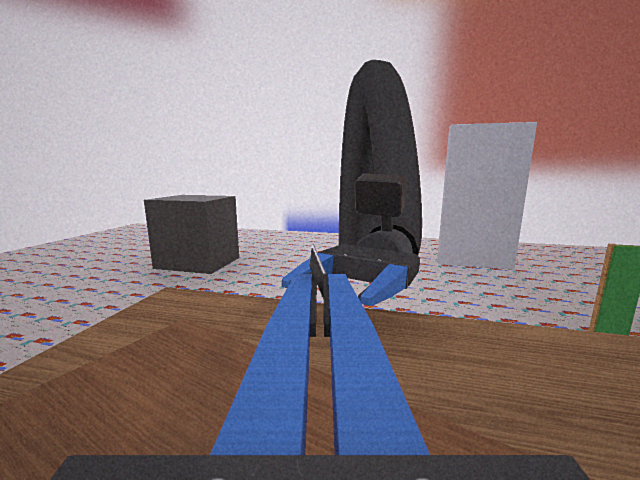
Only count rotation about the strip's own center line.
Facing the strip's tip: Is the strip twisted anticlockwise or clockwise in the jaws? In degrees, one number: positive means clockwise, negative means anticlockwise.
21
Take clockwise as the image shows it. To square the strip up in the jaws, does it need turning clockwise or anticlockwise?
clockwise
